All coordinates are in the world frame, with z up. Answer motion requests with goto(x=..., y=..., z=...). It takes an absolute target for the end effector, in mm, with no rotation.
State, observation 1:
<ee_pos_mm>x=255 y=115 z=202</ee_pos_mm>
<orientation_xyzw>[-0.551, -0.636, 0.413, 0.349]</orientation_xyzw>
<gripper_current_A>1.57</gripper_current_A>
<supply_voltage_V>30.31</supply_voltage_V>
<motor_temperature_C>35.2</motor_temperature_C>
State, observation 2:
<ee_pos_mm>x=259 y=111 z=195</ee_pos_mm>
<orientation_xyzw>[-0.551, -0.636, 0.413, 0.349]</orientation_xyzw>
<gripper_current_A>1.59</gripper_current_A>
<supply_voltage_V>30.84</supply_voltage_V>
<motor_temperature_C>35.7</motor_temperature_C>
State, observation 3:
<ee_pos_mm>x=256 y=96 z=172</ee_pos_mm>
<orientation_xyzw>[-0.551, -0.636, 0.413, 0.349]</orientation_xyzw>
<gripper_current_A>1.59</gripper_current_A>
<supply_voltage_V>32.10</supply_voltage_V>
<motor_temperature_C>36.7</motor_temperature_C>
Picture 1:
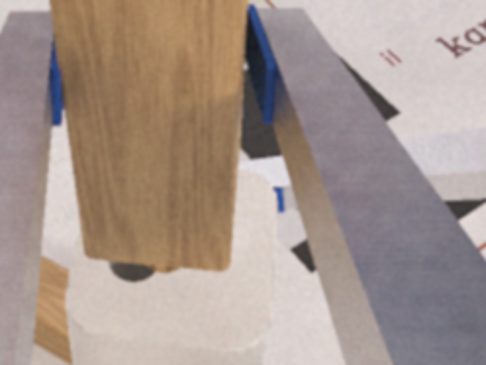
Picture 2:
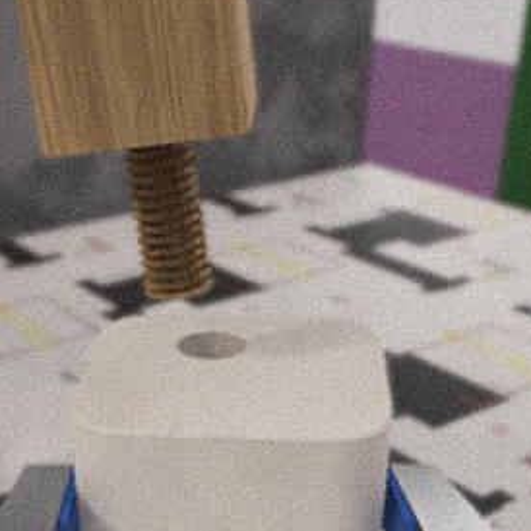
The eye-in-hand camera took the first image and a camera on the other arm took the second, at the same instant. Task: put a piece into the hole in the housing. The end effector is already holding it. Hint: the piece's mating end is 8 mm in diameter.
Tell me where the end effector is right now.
x=256 y=96 z=172

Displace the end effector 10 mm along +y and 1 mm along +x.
goto(x=257, y=106, z=172)

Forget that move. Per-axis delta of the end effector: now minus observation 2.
x=-3 y=-15 z=-23
